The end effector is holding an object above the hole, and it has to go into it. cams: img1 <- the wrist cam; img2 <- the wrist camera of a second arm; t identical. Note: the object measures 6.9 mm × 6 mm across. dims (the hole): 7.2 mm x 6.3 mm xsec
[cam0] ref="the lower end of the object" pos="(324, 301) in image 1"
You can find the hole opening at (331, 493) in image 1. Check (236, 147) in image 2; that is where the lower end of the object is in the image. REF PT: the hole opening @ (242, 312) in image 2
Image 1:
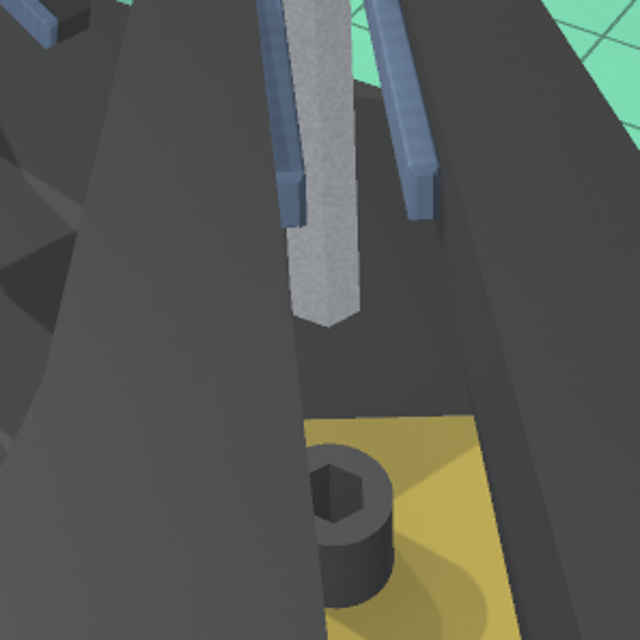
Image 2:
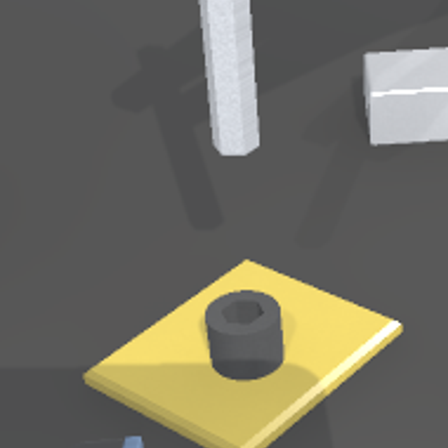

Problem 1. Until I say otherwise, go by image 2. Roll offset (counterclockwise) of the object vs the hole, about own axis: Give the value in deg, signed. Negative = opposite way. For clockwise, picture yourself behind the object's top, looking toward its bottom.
2
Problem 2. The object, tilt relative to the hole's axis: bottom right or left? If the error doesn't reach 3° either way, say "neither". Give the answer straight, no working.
neither
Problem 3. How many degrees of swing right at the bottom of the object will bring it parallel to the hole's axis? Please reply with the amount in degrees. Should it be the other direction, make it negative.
1
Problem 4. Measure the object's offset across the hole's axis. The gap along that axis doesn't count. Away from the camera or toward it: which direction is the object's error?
Away from the camera.
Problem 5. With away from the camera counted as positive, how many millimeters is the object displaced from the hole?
2 mm
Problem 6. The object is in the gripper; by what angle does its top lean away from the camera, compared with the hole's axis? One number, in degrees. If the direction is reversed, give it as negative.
0
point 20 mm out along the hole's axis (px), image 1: (327, 347)
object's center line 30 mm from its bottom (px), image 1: (312, 35)
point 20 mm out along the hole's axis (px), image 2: (229, 204)
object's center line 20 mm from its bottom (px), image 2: (225, 14)
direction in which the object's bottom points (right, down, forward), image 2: [0.05, 0.77, 0.64]
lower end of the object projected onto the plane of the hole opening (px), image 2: (253, 304)
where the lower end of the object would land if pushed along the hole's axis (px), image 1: (331, 514)
